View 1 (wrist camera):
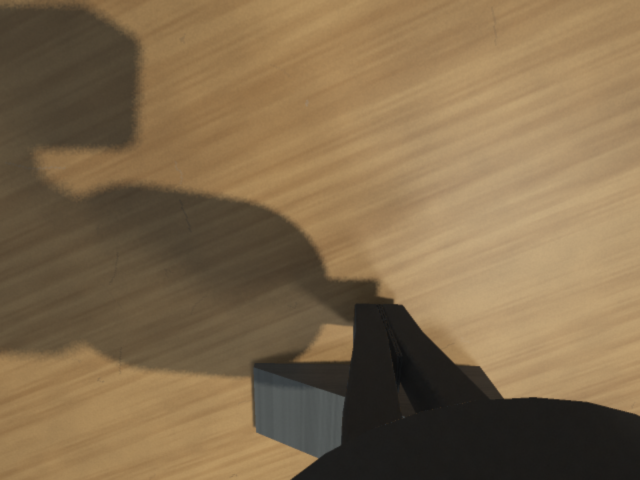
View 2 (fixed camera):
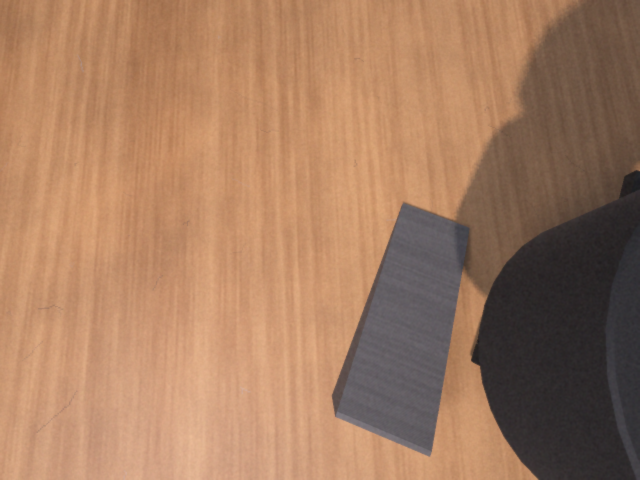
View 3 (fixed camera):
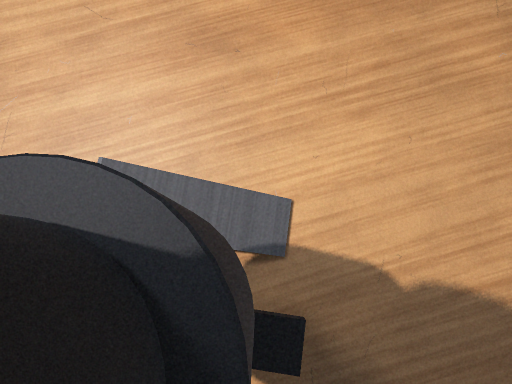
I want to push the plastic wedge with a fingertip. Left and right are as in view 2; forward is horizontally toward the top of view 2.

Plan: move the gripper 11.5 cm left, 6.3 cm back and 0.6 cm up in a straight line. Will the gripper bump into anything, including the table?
Yes.
